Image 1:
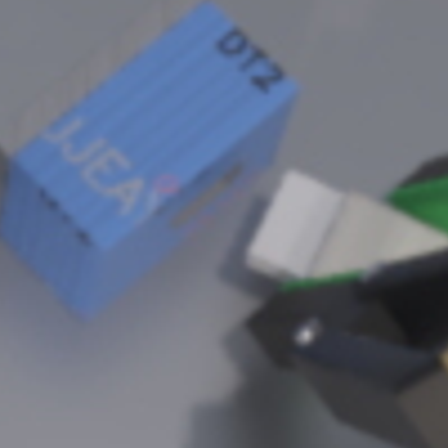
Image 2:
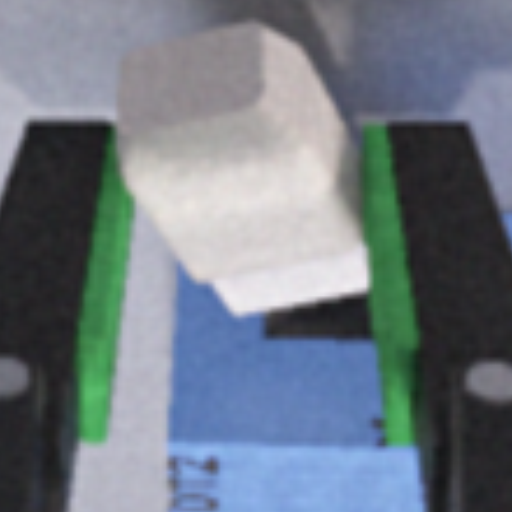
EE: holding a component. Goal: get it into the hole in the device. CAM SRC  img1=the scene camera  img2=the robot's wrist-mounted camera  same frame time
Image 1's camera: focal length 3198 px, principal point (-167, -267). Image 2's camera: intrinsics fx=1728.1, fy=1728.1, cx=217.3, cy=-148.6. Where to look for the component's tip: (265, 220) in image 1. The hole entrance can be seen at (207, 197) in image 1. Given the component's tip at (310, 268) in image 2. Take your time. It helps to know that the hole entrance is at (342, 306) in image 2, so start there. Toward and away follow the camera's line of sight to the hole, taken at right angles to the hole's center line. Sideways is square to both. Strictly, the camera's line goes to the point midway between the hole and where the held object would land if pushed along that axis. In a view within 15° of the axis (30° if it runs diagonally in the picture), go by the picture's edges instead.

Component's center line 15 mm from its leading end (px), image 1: (345, 257)
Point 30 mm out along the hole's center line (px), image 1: (330, 319)
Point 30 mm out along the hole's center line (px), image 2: (354, 147)
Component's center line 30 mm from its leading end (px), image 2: (212, 113)
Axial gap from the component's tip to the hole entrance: 10.1 mm
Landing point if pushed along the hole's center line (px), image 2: (308, 318)
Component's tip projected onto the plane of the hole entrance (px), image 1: (224, 179)
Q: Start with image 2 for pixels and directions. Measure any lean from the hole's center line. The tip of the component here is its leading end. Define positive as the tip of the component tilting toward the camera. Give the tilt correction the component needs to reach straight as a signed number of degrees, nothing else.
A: 3
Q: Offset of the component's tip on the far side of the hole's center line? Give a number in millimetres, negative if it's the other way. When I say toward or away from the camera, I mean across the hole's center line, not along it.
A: -1.8
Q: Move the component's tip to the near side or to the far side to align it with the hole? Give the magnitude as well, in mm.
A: Far side, 1.8 mm
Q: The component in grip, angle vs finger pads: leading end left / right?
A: Right
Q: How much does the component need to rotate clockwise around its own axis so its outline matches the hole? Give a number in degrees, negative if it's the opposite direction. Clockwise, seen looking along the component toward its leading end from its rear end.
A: 1
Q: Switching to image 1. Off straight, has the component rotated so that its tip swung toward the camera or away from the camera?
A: Toward the camera
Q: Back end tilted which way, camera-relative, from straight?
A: Away from the camera.
